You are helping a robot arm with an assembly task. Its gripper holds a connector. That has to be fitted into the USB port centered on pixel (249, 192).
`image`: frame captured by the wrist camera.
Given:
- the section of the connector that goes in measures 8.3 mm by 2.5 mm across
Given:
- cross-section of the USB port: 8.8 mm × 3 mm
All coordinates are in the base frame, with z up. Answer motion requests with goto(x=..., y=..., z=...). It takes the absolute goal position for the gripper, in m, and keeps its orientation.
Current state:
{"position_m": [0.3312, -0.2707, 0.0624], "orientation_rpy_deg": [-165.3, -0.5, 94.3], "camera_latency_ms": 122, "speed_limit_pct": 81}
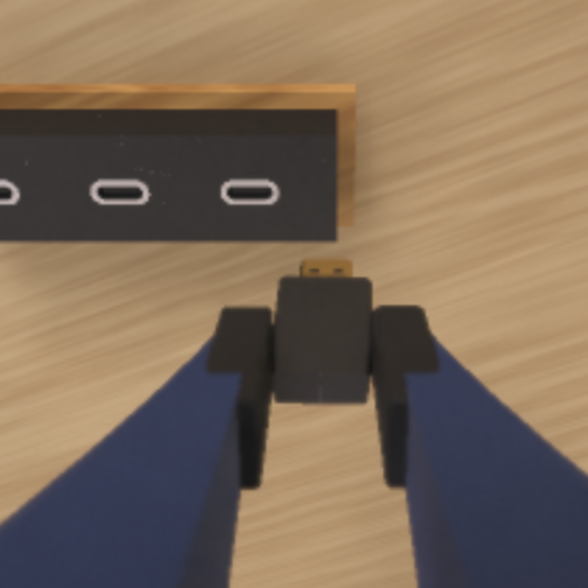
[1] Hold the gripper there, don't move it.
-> goto(x=0.3312, y=-0.2707, z=0.0624)
